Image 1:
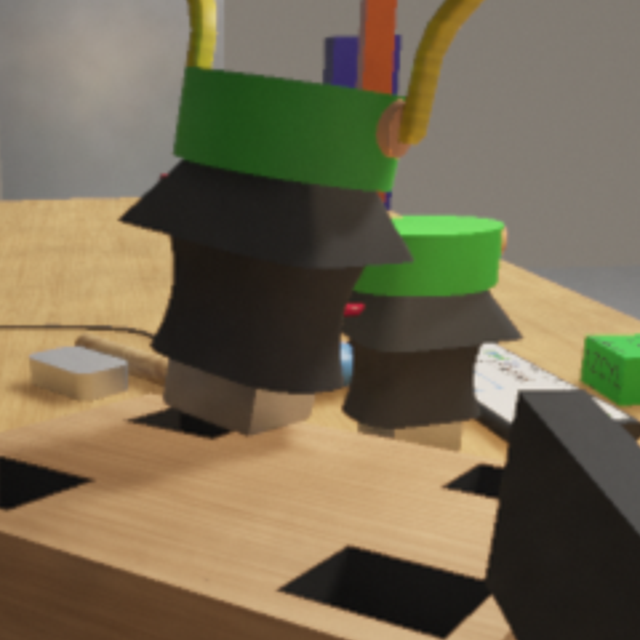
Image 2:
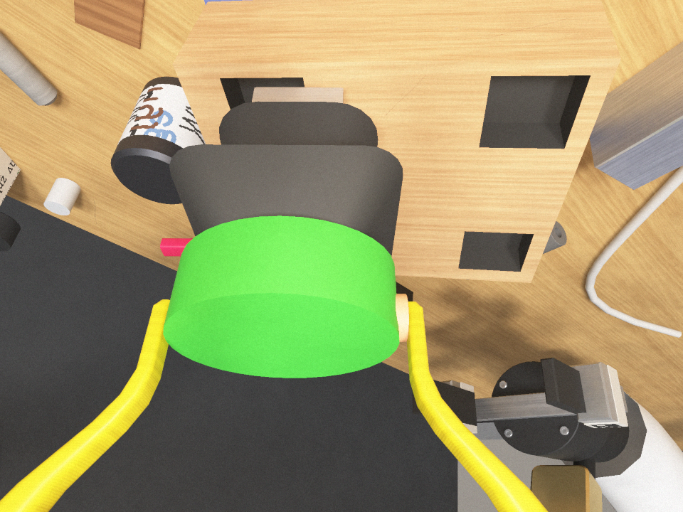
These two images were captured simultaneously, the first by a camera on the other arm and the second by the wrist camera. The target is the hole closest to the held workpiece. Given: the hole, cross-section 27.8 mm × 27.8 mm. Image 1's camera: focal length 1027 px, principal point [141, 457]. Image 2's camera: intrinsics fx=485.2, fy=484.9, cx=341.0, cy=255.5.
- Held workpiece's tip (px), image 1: [236, 413]
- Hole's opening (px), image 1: [195, 420]
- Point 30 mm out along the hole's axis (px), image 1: [201, 307]
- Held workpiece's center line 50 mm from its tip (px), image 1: [271, 216]
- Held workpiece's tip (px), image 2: [301, 120]
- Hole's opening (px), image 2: [270, 113]
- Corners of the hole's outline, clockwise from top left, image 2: [219, 78], [303, 77], [315, 145], [242, 144]
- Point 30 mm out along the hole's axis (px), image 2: [249, 175]
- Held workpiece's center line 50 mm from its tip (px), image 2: [291, 239]
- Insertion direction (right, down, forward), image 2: [0.13, -0.81, 0.57]
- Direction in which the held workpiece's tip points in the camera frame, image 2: [0.01, -0.81, 0.58]
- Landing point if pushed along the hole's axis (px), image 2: [304, 113]
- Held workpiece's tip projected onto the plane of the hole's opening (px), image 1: [235, 428]
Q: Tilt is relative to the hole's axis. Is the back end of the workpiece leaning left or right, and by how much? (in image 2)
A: Right, 7°
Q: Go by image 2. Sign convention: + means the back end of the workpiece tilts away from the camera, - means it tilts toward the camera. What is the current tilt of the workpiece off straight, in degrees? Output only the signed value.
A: -3
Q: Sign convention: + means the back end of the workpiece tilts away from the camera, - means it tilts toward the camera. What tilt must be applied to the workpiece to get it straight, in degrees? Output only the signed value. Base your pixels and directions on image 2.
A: +3
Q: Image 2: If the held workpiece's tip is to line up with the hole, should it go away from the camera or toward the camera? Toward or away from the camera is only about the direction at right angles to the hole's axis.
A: Away
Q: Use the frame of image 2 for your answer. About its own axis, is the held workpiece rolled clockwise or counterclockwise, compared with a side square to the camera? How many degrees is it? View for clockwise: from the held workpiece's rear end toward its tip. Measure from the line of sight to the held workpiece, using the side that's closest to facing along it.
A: Counterclockwise, 8°
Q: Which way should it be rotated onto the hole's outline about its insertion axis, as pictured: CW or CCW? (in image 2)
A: CCW
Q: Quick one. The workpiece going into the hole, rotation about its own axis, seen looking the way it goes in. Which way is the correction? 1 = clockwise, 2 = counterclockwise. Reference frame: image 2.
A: 2
